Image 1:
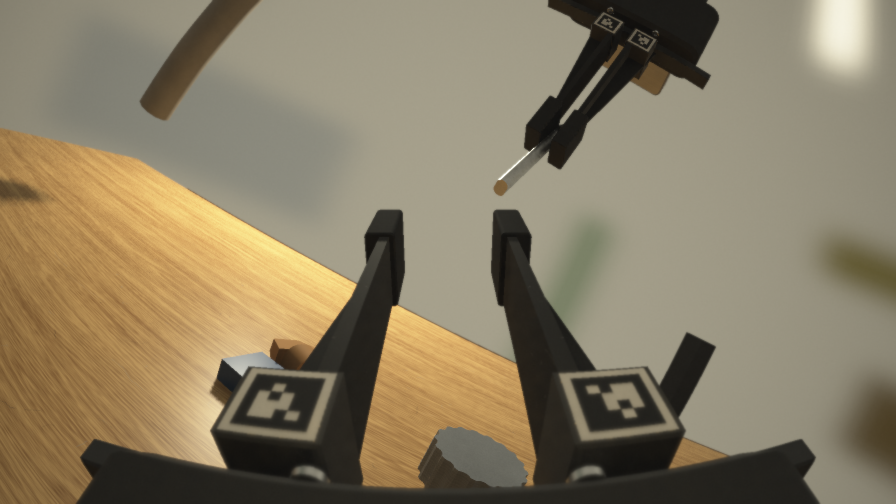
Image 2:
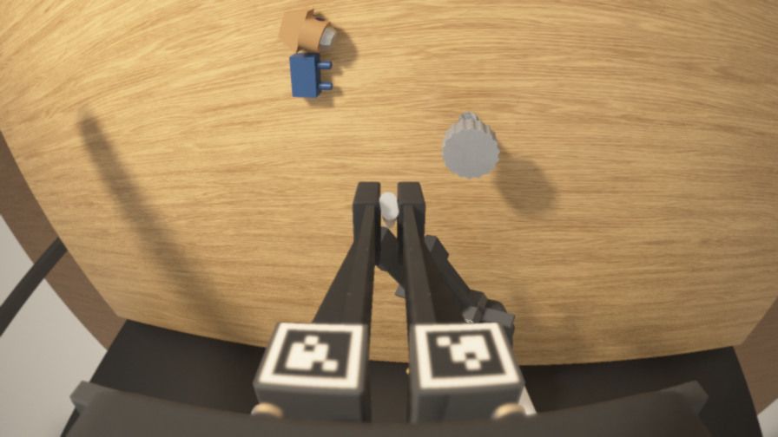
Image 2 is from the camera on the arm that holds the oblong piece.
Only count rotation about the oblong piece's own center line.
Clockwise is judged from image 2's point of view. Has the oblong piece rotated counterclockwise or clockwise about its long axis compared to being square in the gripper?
counterclockwise
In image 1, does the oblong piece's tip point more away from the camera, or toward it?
toward
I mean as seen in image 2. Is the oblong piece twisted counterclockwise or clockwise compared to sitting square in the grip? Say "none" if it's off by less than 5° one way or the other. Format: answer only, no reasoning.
counterclockwise
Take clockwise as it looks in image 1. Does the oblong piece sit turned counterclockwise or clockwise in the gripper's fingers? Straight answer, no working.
clockwise
